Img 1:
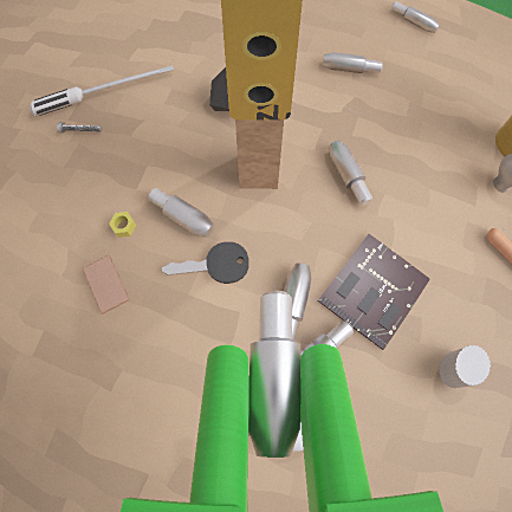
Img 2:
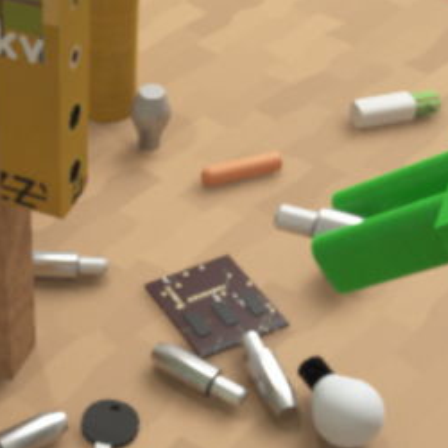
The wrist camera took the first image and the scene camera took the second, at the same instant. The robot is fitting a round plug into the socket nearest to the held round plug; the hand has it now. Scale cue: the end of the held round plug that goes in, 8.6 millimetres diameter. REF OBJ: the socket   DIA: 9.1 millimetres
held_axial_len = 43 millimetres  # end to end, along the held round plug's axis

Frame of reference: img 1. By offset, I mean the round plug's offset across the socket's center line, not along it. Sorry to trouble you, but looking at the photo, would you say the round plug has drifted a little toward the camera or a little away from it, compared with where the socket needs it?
toward
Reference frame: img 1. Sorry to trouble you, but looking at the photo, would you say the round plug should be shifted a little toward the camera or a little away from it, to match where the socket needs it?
away
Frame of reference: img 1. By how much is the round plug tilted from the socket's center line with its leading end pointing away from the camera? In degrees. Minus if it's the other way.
+2
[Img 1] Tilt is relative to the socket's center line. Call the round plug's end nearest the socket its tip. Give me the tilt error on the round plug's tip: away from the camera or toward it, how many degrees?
Away from the camera, 2°
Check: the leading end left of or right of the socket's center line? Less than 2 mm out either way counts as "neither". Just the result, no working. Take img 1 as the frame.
right
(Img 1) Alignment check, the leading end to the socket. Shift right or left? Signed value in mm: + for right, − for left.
-4.4
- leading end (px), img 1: [276, 293]
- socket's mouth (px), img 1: [261, 94]
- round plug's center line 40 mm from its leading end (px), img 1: [273, 445]
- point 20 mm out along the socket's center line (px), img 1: [260, 141]
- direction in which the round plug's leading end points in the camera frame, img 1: [0.03, -0.91, 0.41]
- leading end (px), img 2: [276, 215]
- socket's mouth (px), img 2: [74, 171]
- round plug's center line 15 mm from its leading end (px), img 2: [321, 227]
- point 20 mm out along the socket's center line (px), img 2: [128, 187]
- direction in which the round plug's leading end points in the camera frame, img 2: [-0.89, -0.30, 0.34]
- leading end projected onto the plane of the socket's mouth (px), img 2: [80, 161]
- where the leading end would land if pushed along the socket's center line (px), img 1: [273, 91]
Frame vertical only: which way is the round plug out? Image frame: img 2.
Toward the top
